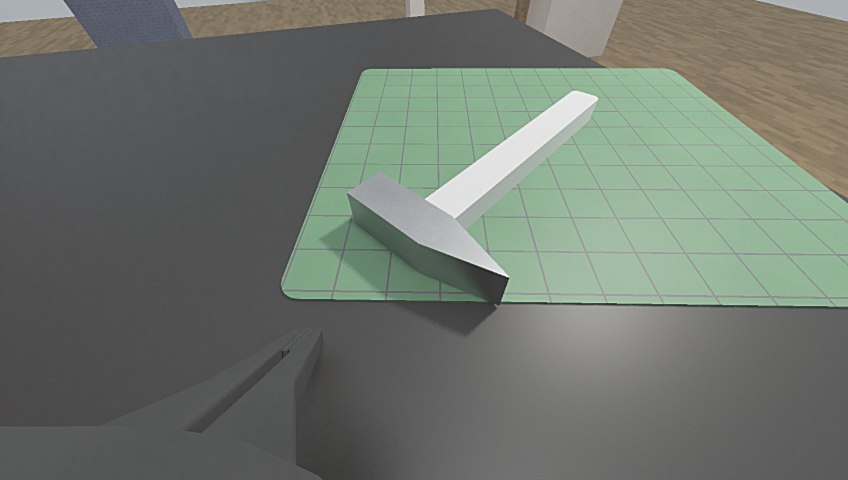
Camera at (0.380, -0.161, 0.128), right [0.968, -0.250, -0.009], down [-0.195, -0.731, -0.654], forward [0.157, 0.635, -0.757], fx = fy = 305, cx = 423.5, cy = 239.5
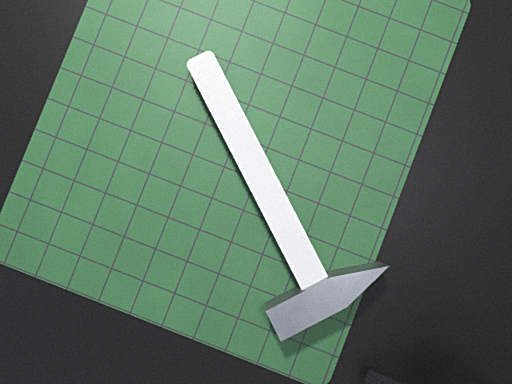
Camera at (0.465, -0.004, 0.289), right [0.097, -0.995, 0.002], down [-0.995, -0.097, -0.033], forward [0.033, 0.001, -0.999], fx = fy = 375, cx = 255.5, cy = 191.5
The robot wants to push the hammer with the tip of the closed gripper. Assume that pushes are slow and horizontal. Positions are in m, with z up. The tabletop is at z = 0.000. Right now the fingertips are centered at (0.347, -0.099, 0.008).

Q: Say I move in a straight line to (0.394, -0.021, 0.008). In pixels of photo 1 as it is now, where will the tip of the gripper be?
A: (388, 194)

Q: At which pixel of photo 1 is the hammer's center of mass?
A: (430, 218)

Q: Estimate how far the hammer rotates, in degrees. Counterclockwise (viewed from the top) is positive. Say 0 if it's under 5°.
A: -29

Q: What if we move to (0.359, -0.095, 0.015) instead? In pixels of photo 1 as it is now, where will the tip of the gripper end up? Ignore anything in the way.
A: (336, 313)
